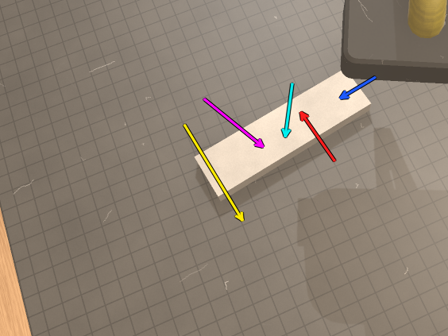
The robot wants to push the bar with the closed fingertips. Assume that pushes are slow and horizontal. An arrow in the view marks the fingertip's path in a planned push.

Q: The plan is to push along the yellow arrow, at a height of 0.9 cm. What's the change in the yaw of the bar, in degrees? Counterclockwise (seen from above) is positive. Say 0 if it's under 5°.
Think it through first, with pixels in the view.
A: The push goes from [184, 125] to [242, 219].
In the view, it goes mostly down.
The center of mass is at [284, 132].
The push's line passes left of the center of mass.
Pushing down, left of the center of mass, turns it counterclockwise.
Answer: 39
